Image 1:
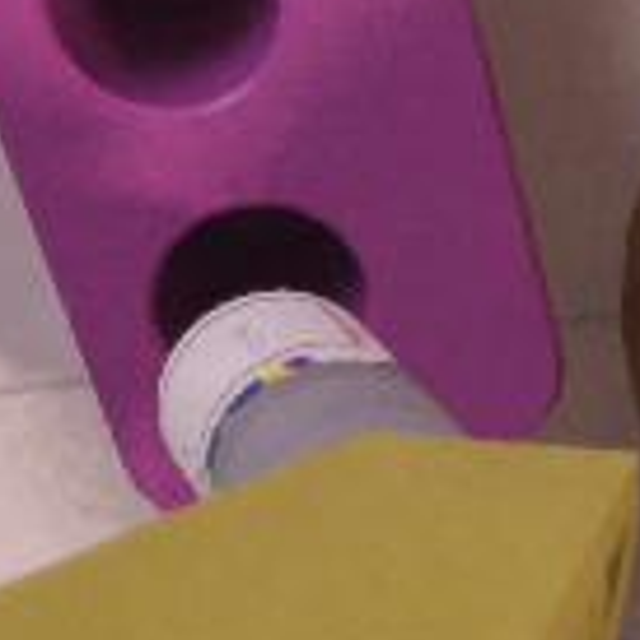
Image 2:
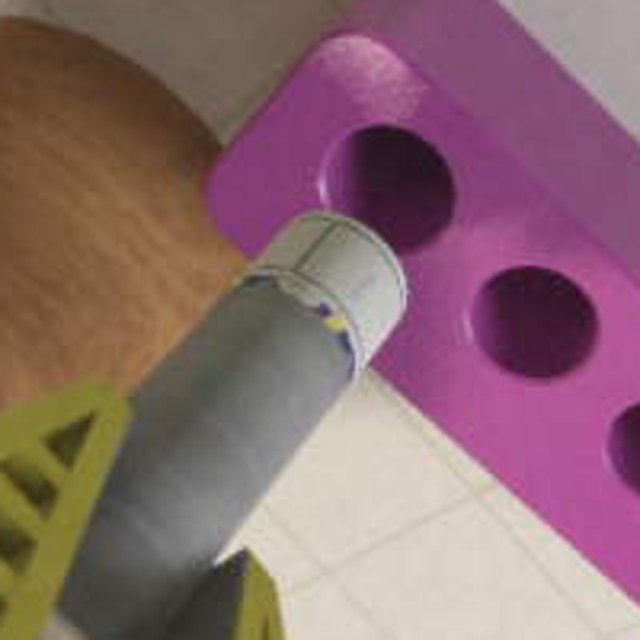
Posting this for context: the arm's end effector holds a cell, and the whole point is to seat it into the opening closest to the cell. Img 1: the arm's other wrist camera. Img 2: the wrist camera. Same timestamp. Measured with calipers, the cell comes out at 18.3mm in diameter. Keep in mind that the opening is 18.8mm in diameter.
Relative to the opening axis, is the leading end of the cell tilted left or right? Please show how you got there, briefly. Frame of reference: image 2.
Leading end at x=342, y=273
50 mm back along its center line: x=117, y=541
If it were straight, that would be at x=186, y=514
The difference has a component of 81.6 px left
At about 9.48 px/mm, that's 81.6 / 9.48 = 8.6 mm
Its tail end leans asin(8.6 / 50) = 10° that way, so its leading end points right
=> right
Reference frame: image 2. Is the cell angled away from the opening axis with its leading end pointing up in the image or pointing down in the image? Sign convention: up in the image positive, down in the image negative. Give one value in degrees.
7
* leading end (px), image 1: x=272, y=395
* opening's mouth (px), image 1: x=264, y=307
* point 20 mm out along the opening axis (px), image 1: x=278, y=388
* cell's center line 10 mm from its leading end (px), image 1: x=309, y=440
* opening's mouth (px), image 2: x=387, y=190
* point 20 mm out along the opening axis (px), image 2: x=343, y=256
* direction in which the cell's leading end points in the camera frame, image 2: [0.43, -0.63, 0.65]
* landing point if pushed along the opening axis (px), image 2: x=394, y=194
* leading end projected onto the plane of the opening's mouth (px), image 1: x=256, y=298
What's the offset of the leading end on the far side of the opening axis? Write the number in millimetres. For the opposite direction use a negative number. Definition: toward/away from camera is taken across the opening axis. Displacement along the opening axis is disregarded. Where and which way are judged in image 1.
-1.0
